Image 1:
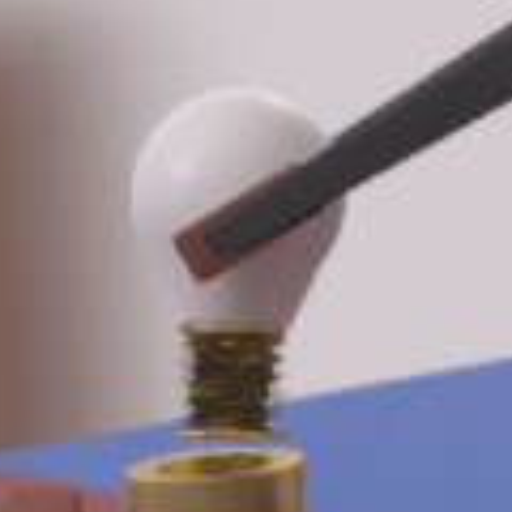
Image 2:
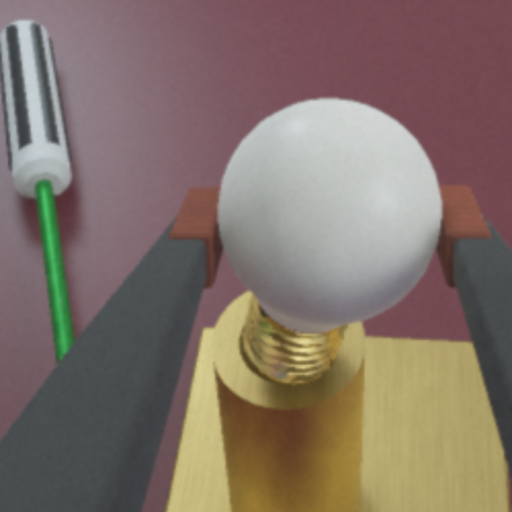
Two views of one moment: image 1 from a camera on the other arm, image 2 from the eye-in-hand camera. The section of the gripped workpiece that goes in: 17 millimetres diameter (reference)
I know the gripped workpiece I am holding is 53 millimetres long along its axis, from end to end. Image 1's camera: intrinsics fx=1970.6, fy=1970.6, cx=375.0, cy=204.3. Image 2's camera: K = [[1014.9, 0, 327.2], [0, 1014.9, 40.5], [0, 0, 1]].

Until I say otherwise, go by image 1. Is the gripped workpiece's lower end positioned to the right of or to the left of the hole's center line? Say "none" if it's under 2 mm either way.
right
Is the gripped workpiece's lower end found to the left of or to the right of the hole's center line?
right
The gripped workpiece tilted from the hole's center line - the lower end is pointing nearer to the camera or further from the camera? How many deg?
nearer, 10°
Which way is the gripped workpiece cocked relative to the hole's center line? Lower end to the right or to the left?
left
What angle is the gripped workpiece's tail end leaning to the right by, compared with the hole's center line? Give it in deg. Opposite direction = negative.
7
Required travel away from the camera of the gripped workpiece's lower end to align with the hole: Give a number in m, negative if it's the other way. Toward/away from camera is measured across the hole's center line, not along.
0.000
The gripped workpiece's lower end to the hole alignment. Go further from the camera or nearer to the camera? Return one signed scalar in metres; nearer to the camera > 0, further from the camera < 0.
0.000
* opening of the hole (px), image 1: [214, 464]
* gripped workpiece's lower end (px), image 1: [229, 439]
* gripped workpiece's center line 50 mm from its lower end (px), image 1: [242, 112]
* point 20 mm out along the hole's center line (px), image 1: [203, 332]
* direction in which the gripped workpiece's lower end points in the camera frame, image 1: [-0.03, 0.99, -0.13]
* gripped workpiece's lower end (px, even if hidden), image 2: [290, 340]
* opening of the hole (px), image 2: [288, 341]
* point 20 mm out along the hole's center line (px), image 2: [285, 265]
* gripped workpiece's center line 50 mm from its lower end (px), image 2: [346, 153]
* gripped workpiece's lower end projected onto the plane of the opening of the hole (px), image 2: [291, 353]
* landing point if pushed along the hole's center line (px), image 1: [231, 462]
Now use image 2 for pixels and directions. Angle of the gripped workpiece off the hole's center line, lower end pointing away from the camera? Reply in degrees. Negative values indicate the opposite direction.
7
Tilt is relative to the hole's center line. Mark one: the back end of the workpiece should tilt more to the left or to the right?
left
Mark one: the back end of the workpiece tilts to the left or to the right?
right
